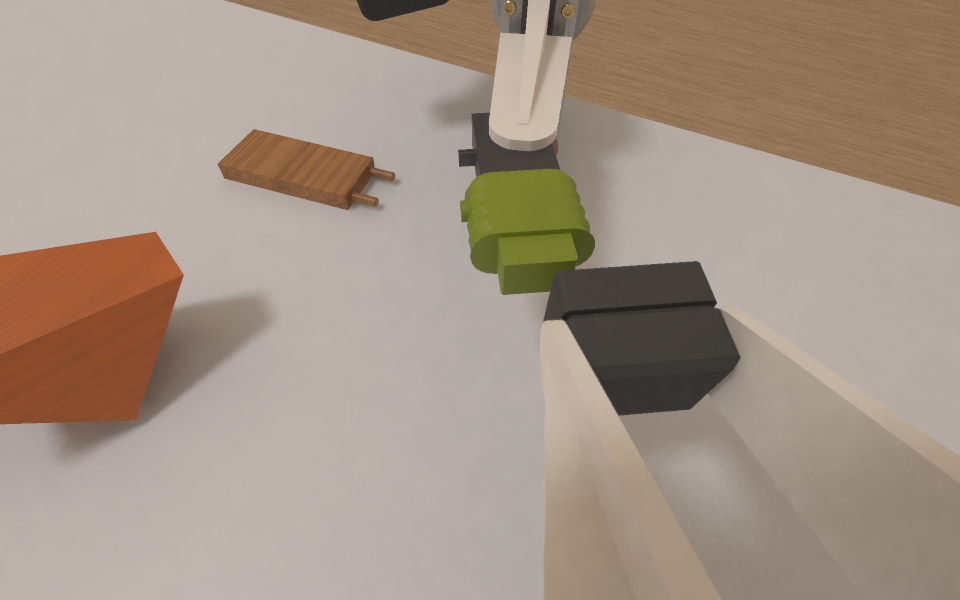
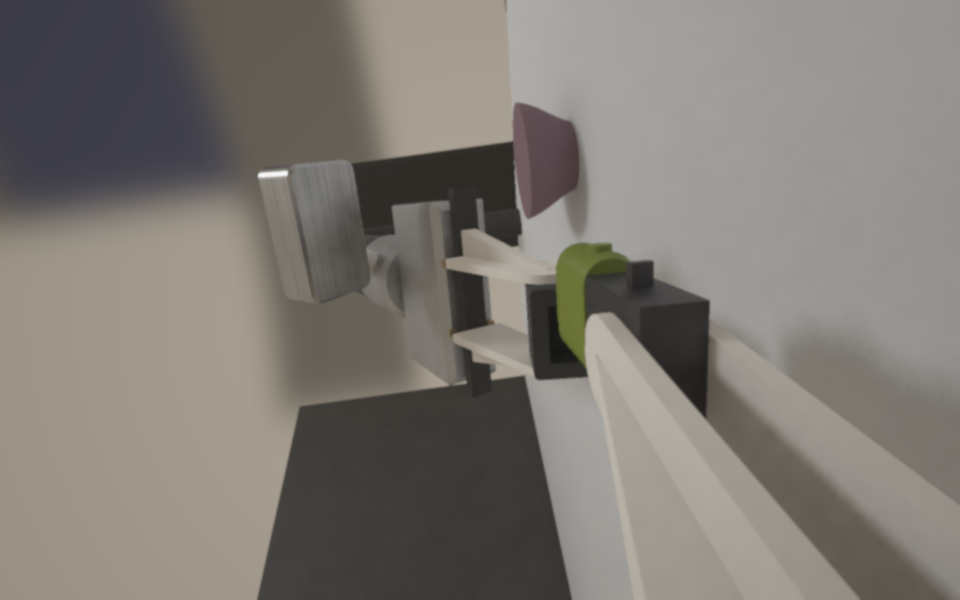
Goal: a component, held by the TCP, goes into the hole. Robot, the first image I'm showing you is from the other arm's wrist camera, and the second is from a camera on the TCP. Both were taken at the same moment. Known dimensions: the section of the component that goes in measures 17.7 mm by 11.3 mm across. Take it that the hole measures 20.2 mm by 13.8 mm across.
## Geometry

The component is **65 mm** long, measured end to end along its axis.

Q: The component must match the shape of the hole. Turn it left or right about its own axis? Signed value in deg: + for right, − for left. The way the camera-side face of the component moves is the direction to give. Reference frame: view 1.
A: 0
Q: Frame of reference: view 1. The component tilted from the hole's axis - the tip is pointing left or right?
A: right
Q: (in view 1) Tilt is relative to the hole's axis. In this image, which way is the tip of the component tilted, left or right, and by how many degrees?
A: Right, 2 degrees
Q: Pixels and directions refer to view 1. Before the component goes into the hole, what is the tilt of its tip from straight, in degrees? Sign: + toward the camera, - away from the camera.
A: +6°
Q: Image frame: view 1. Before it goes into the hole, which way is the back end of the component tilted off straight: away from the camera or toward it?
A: The back end is tilted 6° away from the camera.
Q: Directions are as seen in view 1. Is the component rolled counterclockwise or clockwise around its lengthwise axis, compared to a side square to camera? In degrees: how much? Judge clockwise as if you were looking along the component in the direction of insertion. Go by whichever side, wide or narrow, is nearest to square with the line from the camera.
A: counterclockwise, 13°
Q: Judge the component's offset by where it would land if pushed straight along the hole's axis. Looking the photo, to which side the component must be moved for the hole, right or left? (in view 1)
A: Right
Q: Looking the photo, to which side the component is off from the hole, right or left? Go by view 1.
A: Left
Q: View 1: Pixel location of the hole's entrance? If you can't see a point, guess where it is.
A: (614, 298)
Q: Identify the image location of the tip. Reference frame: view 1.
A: (538, 278)
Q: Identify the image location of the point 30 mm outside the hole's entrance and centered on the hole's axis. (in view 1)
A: (587, 204)
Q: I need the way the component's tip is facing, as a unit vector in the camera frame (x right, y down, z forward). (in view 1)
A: [0.08, 0.78, -0.62]
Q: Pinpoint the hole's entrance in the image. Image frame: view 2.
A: (569, 334)
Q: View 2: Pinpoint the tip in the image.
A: (574, 290)
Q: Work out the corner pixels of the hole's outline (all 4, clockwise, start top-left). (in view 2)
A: (547, 306), (589, 303), (591, 361), (550, 364)
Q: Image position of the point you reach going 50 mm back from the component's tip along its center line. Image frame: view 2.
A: (639, 339)
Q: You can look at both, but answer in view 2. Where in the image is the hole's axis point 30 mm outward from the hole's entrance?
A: (587, 367)
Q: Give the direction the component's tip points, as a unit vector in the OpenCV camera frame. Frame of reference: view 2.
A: [-0.07, -0.23, 0.97]
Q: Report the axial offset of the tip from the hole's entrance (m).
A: 0.008 m
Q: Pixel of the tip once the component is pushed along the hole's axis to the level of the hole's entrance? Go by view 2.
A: (570, 285)
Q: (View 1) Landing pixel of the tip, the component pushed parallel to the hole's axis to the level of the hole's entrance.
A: (543, 305)
